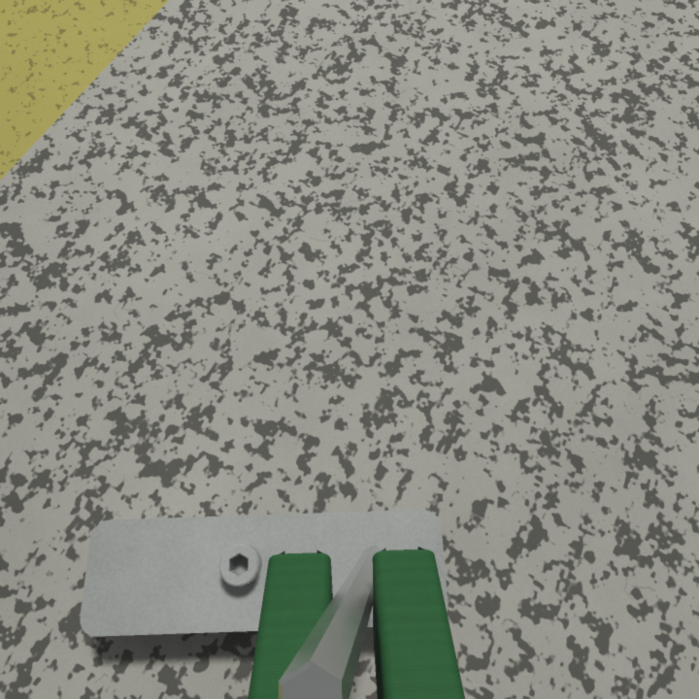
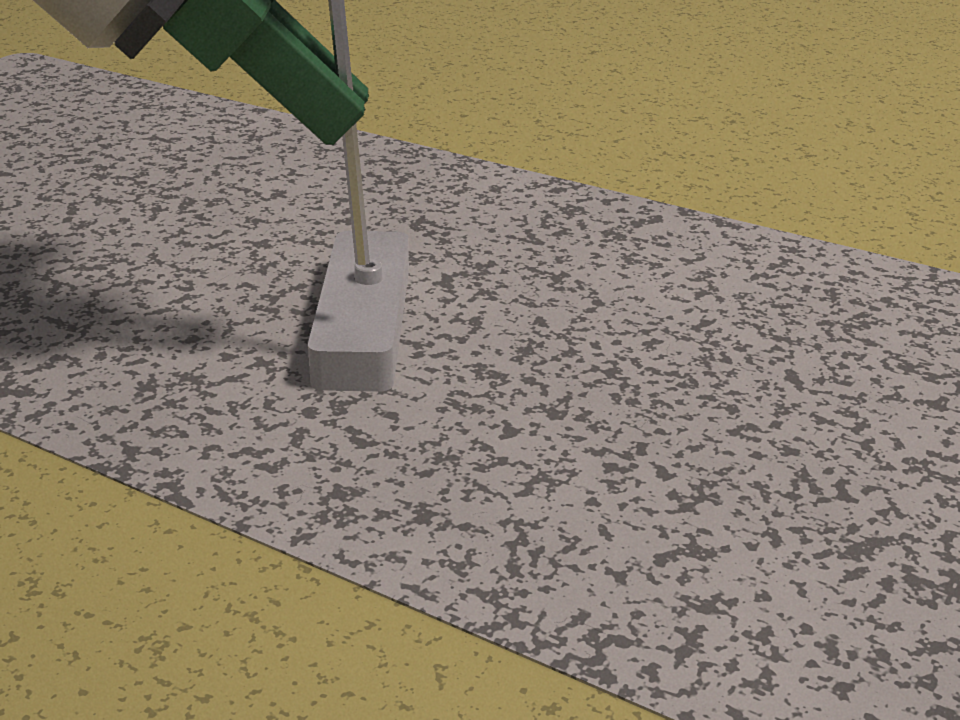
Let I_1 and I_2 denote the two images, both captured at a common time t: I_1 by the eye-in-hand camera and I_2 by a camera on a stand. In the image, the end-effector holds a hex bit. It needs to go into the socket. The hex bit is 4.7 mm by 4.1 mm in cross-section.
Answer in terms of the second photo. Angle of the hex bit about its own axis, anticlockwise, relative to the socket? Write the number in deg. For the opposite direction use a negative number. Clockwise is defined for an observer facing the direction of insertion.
0
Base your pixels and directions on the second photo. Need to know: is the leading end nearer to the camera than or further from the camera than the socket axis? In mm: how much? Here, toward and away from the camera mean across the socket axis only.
nearer, 32.7 mm
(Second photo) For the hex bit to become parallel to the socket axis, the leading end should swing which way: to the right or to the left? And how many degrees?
left, 4°
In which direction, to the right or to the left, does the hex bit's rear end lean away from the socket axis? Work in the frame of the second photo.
left
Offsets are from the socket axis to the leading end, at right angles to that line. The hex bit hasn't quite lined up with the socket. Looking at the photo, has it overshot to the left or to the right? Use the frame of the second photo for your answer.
It has overshot to the left.
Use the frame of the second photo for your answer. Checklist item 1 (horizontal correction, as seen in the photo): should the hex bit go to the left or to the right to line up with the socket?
Right
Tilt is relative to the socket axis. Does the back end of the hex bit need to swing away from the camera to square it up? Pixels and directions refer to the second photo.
No
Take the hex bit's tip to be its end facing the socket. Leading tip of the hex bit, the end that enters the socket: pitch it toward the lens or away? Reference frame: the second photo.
Away
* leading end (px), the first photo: (374, 555)
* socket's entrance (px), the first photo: (238, 565)
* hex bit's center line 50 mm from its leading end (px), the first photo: (354, 600)
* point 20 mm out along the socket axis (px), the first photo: (219, 569)
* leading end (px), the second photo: (362, 263)
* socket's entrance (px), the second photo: (368, 264)
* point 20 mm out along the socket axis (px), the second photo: (366, 211)
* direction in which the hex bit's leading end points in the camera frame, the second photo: [0.06, 0.91, 0.42]
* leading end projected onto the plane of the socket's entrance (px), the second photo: (364, 308)
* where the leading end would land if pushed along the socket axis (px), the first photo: (371, 553)
